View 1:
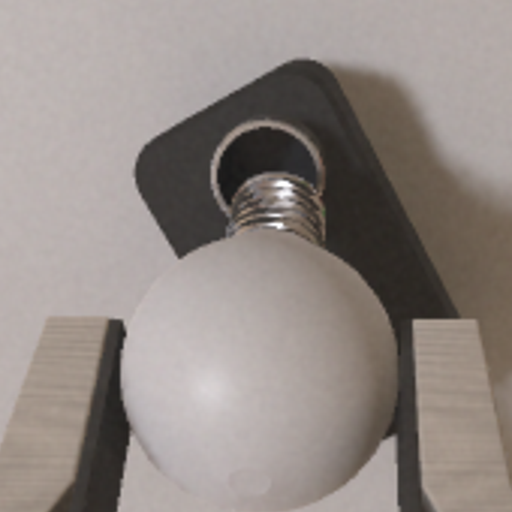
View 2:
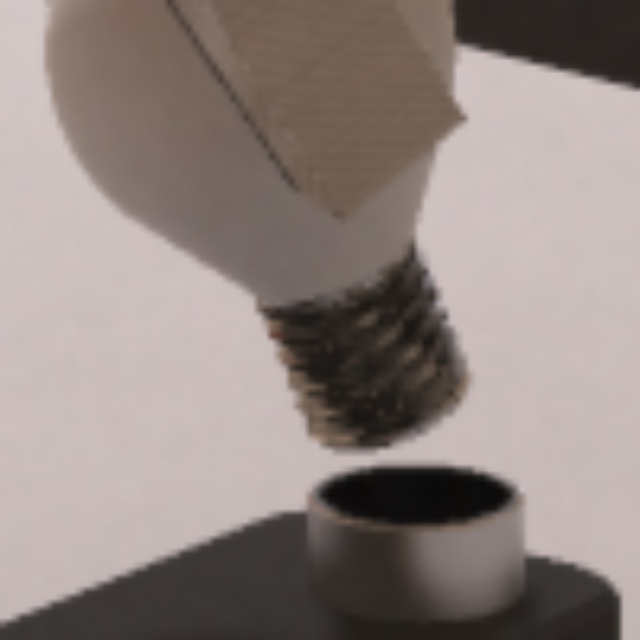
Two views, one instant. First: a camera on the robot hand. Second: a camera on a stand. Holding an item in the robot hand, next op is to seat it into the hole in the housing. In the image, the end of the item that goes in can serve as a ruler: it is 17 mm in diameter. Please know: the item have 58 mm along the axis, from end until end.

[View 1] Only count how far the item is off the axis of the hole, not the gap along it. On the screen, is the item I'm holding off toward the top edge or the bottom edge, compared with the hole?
bottom
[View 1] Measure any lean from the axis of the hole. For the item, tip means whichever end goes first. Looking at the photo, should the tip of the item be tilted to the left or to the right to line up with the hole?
To the right.
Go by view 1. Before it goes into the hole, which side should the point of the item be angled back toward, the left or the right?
It should be angled back toward the right.
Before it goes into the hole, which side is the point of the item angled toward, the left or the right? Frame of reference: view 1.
It's angled toward the left.
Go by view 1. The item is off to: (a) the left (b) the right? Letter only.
b
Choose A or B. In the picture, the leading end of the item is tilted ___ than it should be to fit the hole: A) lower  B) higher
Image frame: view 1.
B
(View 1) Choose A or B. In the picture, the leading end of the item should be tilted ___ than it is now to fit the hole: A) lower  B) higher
A
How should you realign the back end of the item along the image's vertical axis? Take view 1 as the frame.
Tilt it up
